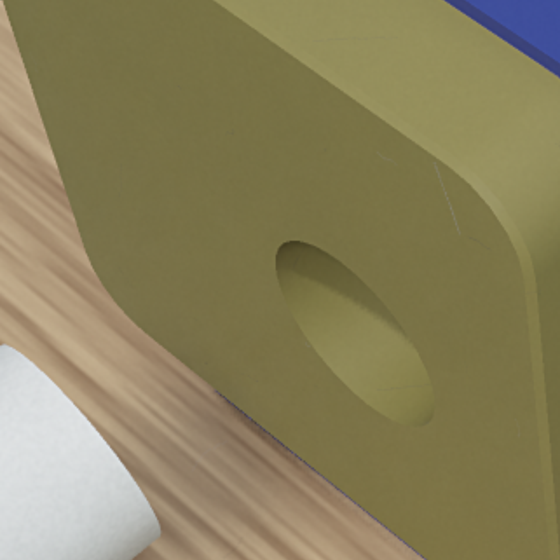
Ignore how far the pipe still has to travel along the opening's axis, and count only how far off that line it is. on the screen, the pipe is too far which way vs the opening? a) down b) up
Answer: b

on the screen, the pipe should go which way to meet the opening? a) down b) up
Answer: a

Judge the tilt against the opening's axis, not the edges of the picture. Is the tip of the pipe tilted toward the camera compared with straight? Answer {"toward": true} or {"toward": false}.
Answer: {"toward": true}

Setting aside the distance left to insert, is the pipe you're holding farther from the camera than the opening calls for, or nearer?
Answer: Nearer
